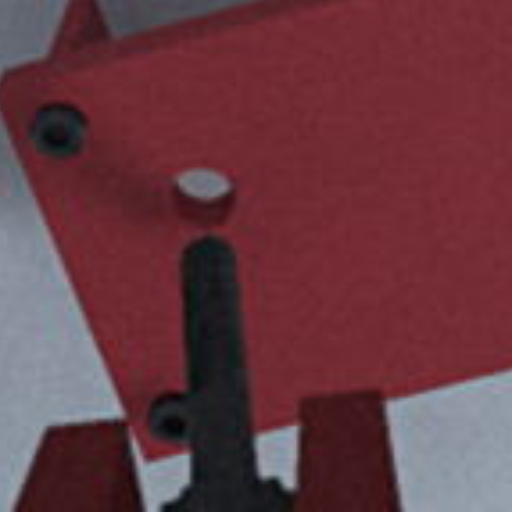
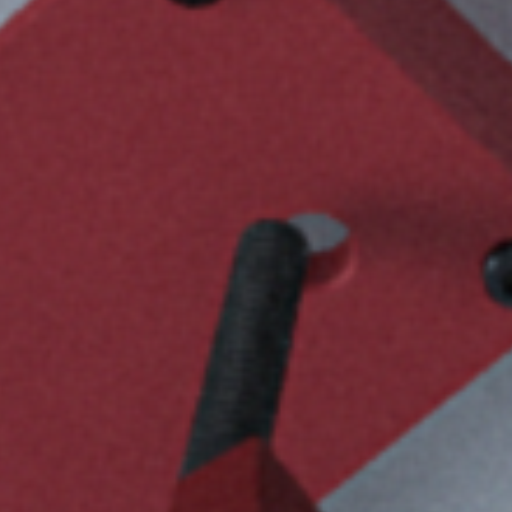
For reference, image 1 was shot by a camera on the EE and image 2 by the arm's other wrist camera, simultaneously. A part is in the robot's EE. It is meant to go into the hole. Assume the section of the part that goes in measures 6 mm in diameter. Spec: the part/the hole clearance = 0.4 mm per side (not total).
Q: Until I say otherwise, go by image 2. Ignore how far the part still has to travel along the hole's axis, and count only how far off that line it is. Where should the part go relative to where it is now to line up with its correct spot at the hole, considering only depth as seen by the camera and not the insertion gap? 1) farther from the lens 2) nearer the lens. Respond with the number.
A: 1
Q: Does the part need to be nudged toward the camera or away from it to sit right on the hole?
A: Away from it
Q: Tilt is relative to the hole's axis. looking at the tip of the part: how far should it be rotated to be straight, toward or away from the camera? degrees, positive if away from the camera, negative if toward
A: +6°
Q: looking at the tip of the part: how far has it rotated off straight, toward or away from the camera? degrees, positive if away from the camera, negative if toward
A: -6°
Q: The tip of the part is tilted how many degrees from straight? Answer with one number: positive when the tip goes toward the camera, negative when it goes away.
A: +6°
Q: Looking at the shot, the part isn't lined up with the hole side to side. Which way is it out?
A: Left
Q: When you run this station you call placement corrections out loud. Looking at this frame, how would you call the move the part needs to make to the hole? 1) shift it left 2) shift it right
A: 2
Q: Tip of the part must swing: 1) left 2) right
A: 1
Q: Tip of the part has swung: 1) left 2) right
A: 2
